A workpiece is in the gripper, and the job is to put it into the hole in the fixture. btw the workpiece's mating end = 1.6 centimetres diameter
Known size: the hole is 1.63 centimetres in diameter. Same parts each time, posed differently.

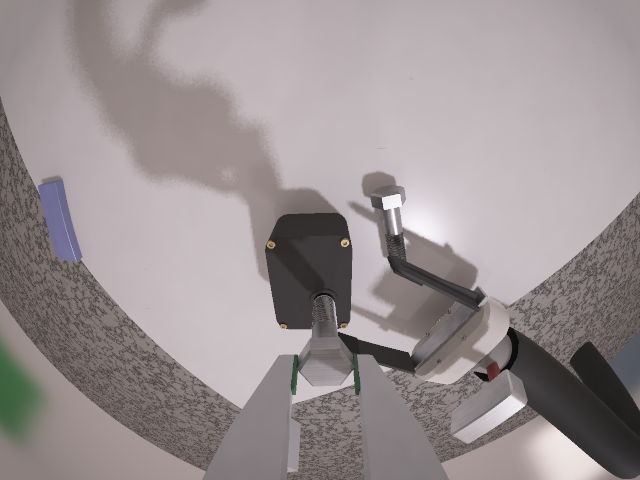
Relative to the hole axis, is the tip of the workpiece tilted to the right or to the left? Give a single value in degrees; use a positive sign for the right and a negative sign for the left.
-1
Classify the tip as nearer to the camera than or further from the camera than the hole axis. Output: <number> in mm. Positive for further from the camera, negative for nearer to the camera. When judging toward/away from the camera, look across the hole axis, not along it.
-7.7
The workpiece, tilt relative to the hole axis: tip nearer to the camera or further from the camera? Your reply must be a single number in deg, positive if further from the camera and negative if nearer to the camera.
12
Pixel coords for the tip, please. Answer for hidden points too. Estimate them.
(324, 304)
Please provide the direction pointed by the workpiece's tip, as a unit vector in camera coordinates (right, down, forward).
[-0.02, -0.23, 0.97]

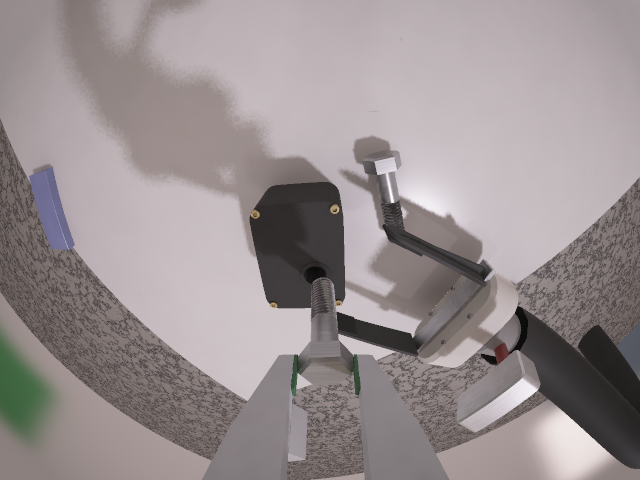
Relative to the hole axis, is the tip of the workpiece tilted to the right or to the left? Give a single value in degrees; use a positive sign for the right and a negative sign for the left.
-2
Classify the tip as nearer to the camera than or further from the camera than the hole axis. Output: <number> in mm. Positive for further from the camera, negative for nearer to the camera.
1.9
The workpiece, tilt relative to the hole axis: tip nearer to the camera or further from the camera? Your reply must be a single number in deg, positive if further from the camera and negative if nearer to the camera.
0
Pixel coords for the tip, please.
(322, 285)
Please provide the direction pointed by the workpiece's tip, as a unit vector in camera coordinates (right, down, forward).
[-0.03, -0.47, 0.88]

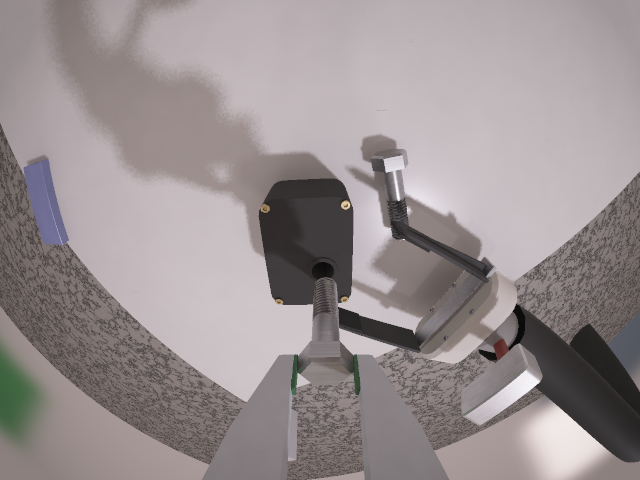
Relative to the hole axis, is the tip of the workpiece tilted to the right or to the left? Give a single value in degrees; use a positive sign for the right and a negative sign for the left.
2
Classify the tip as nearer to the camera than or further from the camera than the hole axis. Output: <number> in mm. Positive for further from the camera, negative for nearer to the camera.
4.7
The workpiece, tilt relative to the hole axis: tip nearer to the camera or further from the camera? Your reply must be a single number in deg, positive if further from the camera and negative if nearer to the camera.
0
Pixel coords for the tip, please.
(325, 285)
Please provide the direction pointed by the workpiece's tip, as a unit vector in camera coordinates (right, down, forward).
[0.00, -0.47, 0.88]

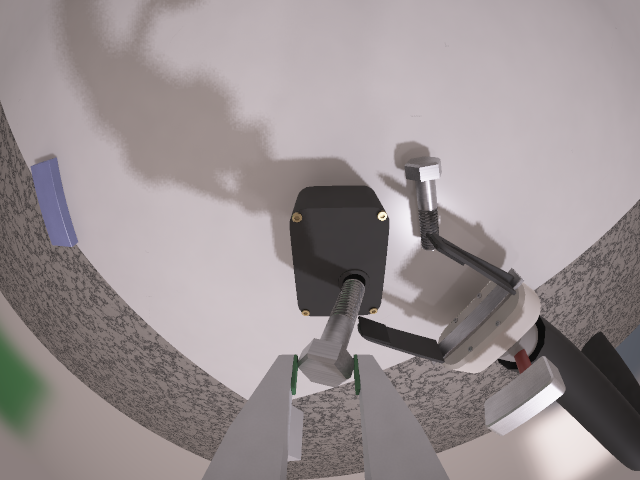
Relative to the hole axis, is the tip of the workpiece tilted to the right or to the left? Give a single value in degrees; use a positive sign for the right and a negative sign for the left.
17
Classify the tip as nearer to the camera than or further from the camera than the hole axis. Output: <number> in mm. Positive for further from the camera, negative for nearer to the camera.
1.7
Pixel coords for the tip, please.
(354, 287)
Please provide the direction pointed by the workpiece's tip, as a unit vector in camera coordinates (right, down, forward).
[0.30, -0.46, 0.84]

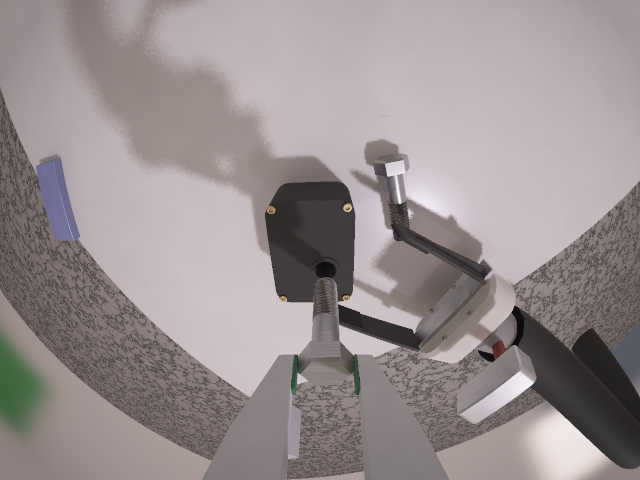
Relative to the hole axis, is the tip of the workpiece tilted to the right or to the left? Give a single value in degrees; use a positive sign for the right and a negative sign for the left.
0
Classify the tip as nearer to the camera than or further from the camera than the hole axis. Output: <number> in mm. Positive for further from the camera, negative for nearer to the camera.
0.0
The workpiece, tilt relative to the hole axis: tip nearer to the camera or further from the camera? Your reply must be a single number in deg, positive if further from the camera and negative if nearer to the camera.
0
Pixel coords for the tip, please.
(325, 285)
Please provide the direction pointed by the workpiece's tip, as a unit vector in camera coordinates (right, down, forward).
[0.00, -0.47, 0.88]

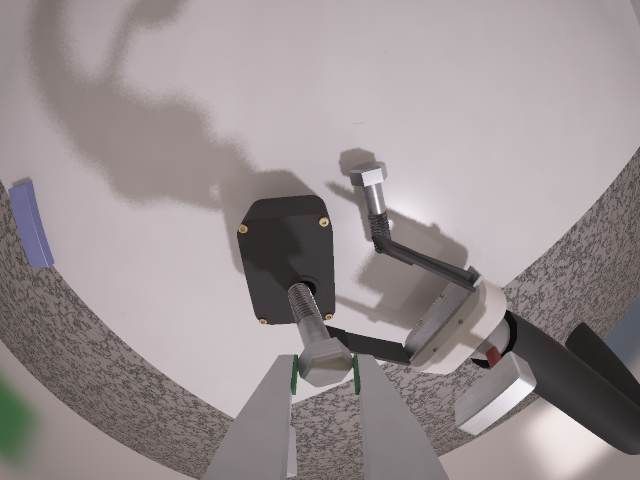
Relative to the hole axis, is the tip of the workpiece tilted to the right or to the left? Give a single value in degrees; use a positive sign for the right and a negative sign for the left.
-12
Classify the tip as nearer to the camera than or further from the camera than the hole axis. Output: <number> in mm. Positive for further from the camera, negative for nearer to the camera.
-0.7
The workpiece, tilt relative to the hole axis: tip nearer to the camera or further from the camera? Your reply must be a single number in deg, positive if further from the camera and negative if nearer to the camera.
0
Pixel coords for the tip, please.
(298, 291)
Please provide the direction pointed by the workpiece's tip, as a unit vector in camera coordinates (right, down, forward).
[-0.29, -0.40, 0.87]

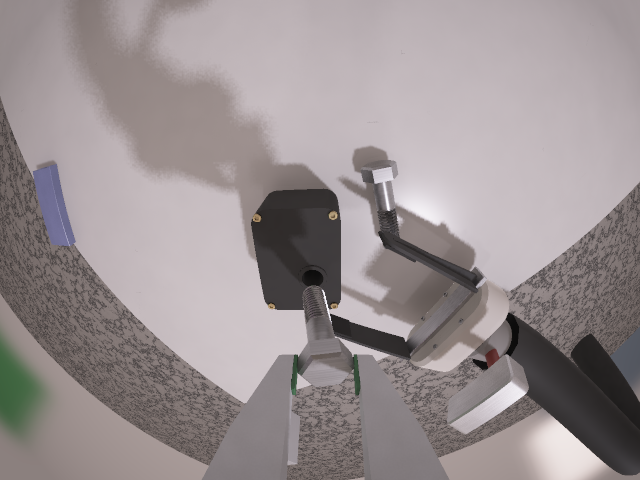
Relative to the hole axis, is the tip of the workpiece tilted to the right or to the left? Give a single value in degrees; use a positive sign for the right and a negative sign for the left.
-7
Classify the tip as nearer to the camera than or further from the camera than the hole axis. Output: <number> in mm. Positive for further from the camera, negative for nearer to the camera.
2.8
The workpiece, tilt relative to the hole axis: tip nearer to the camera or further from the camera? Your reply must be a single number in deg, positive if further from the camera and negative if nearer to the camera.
6
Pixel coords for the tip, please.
(313, 294)
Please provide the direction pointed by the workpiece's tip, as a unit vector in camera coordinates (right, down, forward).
[-0.13, -0.36, 0.92]
